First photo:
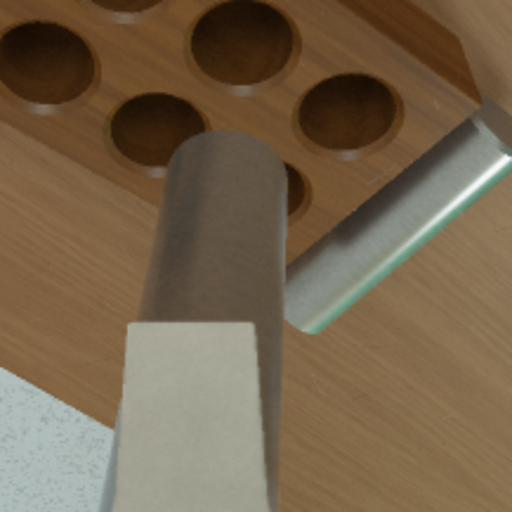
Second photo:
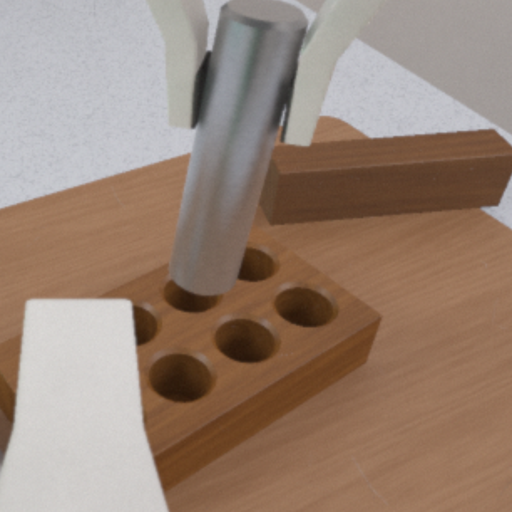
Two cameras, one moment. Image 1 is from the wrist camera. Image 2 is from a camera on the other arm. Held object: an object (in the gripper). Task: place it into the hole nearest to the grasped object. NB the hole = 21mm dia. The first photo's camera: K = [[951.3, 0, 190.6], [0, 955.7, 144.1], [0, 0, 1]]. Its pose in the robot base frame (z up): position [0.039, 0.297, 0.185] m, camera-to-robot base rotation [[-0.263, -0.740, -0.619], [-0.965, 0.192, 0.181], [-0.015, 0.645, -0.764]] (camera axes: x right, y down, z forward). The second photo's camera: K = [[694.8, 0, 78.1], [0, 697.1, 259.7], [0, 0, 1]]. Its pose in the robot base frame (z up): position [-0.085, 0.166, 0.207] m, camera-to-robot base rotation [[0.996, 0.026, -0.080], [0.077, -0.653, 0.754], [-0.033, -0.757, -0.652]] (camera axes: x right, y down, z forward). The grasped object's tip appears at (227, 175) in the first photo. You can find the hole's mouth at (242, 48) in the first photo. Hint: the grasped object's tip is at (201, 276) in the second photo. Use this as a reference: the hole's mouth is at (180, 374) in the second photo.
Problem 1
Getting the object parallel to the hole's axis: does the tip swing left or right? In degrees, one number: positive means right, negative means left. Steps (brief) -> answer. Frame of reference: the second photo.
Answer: Tip at (201, 276)
50 mm back along its center line: (238, 123)
If it were straight, that would be at (217, 127)
The difference has a component of 20.1 px right
At about 4.05 px/mm, that's 20.1 / 4.05 = 5.0 mm
Its rear end leans asin(5.0 / 50) = 6° that way, so its tip points left
Answer: 6

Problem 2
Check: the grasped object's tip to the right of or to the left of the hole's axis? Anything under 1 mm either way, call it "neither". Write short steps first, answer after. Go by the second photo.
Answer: Tip at (201, 276), hole at (180, 374)
Gap along the axis ≈ 41.3 mm
Pushed straight in, it lands at (191, 367)
Its miss has a component of 10.3 px right
Scale that way ≈ 3.03 px/mm
Offset = 10.3 / 3.03 = 3.4 mm
Answer: Right

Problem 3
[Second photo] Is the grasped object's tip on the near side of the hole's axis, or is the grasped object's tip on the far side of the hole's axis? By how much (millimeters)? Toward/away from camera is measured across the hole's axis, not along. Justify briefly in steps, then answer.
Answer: The second photo: tip at (201, 276), hole at (180, 374)
The first photo: tip at (227, 175), hole at (242, 48)
Let g be the gap along the axis, d the offset away from the second photo's camera, and s the offset to the right in the second photo
s ≈ 3.4 mm
In the second photo it looks 29.1 mm out along the axis: 0.65 g + 0.76 d - 0.01 s = 29.1
In the first photo it looks -3.5 mm across the axis (right is positive): -1.0 d - 0.08 s = -3.5
Solving: g = 41.0 mm, d = 3.2 mm
Answer: 3.2 mm to the far side

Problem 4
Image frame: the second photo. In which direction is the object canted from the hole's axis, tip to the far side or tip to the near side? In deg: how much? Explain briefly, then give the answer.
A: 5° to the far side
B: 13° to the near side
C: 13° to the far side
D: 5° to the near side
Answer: If it were straight, the object would be seen about 48° from end-on
It's seen about 53° from end-on
Its rear end leans 53 - 48 = 5° to the far side, so its tip points to the near side
Answer: D

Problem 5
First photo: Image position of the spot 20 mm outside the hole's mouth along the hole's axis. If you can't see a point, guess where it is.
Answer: (245, 109)

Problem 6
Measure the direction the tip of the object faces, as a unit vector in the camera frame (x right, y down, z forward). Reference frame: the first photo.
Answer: [0.10, -0.57, 0.81]

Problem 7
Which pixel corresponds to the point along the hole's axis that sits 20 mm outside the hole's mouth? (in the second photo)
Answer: (184, 332)

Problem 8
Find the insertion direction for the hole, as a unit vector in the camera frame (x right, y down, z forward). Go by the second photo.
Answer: [0.03, 0.76, 0.65]

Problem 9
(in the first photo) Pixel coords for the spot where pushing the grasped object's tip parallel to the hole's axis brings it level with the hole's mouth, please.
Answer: (224, 36)
